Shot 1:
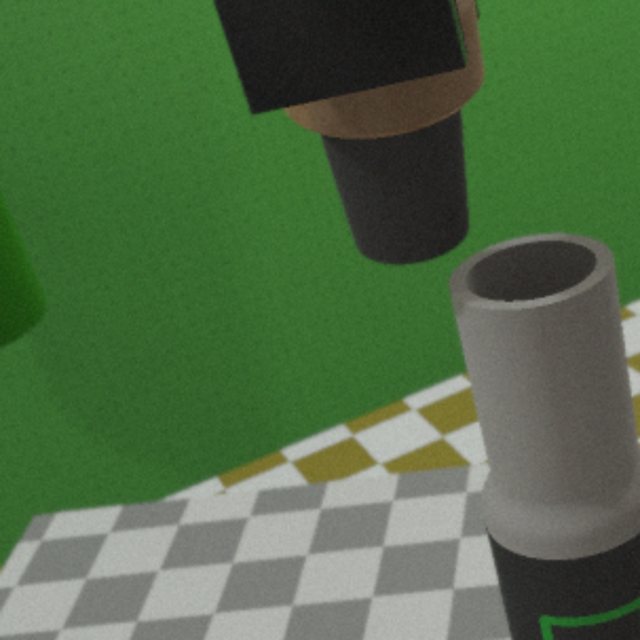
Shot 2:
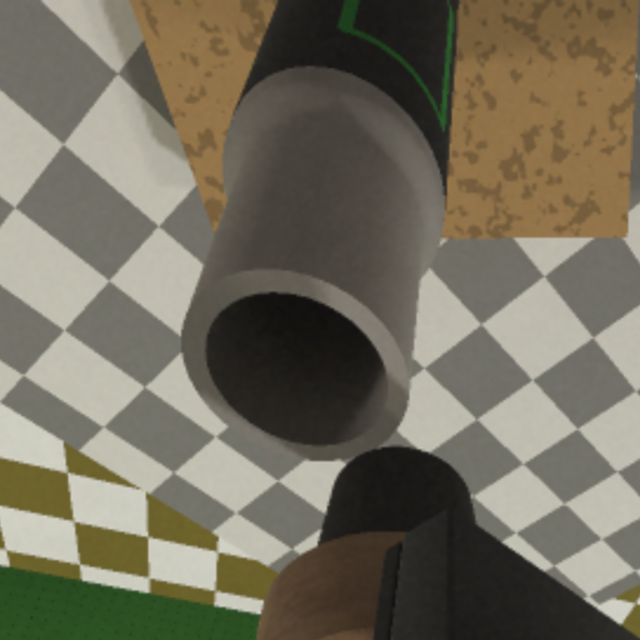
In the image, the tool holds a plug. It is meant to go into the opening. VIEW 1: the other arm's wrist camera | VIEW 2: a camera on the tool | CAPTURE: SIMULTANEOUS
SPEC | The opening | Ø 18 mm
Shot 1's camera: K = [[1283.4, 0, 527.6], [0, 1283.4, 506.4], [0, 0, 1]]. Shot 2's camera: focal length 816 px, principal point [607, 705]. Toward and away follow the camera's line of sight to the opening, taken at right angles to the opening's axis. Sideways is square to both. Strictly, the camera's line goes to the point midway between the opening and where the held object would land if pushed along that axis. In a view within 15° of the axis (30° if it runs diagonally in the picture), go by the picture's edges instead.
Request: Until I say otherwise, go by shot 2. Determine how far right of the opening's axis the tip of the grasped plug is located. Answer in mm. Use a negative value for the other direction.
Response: 12.3

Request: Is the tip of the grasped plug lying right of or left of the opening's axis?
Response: Right

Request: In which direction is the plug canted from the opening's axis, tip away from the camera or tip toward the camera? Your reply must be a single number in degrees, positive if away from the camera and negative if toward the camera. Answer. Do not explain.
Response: 8

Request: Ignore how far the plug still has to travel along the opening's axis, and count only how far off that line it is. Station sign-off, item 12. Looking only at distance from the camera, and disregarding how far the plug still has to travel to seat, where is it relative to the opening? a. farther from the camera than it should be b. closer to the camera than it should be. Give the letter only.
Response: a

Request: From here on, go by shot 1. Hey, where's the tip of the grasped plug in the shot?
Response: [412, 232]

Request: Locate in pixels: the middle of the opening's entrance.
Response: [530, 269]

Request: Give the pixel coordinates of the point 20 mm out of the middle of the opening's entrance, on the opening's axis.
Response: [504, 125]

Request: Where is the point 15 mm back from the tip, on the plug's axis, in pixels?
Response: [391, 127]

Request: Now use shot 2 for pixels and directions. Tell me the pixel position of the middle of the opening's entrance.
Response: [299, 375]

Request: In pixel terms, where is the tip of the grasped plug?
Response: [403, 507]

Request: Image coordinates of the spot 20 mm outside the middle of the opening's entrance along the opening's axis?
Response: [270, 510]

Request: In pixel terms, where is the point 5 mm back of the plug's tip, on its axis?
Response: [402, 535]

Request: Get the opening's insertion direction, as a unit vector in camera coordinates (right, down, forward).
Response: [-0.07, -0.84, 0.54]

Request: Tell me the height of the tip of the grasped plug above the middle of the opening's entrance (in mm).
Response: 7.8 mm

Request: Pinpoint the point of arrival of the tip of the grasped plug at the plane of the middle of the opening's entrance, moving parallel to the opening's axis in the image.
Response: [407, 460]

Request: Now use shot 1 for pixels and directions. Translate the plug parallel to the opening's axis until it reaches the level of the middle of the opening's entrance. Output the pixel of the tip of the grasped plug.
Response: [424, 285]

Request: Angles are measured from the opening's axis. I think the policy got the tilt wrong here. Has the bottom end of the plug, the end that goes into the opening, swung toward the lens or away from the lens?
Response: away
